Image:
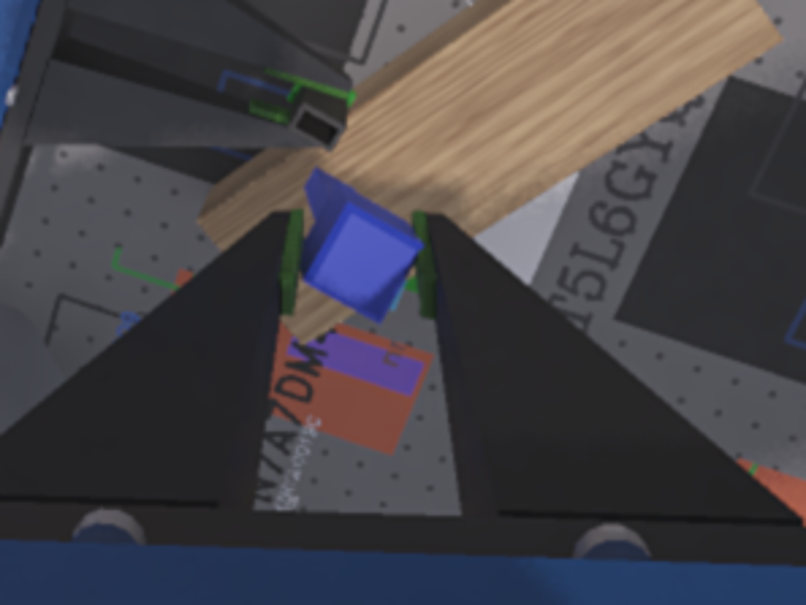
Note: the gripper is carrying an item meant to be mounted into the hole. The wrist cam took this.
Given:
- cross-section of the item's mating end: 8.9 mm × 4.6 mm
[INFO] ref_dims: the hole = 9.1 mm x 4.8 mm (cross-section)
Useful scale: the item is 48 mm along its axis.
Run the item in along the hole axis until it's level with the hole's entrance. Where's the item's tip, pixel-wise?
[333, 139]
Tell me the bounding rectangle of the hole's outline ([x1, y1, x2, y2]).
[294, 109, 339, 146]
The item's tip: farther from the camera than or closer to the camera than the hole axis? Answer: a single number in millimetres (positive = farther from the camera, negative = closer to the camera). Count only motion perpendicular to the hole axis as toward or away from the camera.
2.2
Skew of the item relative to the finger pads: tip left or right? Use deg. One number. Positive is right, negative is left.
-8
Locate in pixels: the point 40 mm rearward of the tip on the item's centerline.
[357, 248]
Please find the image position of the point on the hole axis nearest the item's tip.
[310, 174]
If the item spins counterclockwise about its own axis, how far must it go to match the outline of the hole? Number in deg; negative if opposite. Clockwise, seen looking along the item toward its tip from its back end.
1
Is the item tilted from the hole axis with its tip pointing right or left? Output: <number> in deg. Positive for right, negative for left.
-7
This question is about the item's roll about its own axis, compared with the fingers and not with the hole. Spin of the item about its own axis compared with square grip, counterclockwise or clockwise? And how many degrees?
Clockwise, 30 degrees
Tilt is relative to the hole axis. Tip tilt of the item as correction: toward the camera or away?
As correction, the tip should be tilted 10° toward the camera.
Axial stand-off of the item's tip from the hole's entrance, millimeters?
28.5 mm
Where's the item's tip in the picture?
[329, 188]
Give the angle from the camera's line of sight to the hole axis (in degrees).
18 degrees
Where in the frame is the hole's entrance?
[317, 128]
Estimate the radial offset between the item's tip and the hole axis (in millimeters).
4.6 mm
